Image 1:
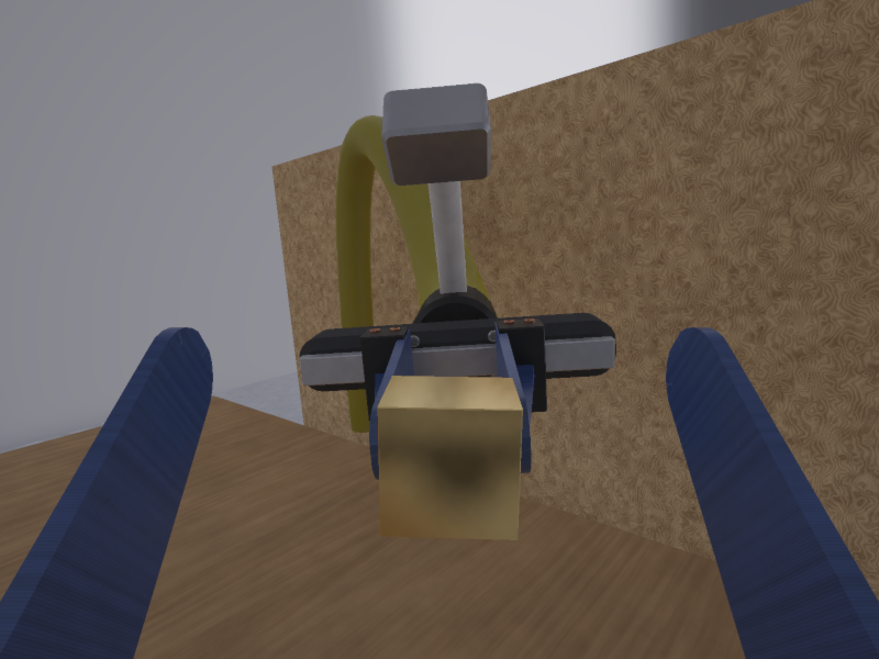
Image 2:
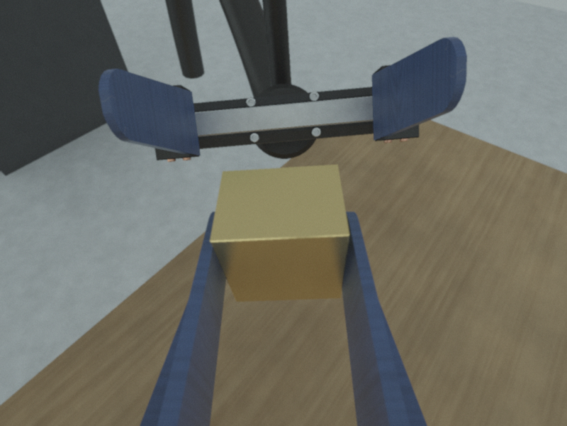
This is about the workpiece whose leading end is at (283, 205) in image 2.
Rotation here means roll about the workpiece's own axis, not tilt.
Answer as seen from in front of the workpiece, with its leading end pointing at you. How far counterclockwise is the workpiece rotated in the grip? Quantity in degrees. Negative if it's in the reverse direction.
-4
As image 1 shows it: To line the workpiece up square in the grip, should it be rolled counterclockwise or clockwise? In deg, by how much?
4° counterclockwise
